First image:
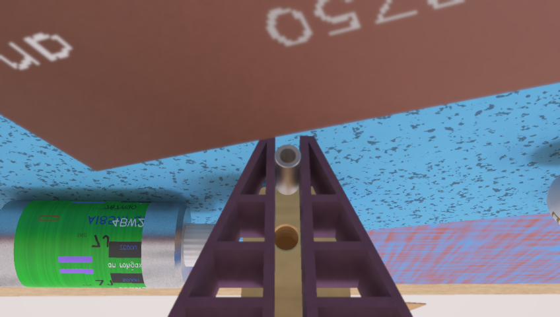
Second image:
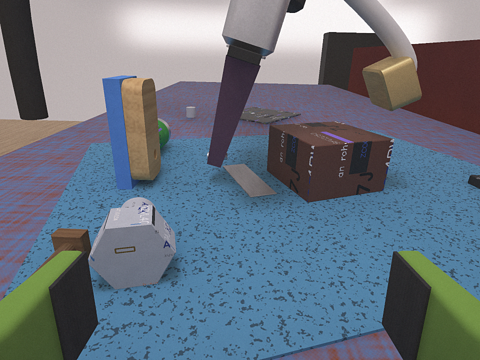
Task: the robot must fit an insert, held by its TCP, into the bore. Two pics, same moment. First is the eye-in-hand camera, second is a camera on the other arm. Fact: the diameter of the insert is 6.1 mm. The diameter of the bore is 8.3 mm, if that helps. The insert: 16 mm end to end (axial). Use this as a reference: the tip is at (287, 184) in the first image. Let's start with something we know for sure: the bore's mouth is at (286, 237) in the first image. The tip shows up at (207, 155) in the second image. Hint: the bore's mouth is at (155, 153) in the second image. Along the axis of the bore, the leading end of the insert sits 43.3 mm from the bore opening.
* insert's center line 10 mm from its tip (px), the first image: (287, 167)
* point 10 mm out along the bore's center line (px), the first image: (286, 227)
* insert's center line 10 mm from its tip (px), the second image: (219, 156)
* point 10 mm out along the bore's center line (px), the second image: (167, 154)
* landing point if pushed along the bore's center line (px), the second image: (155, 154)
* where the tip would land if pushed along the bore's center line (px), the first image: (286, 236)
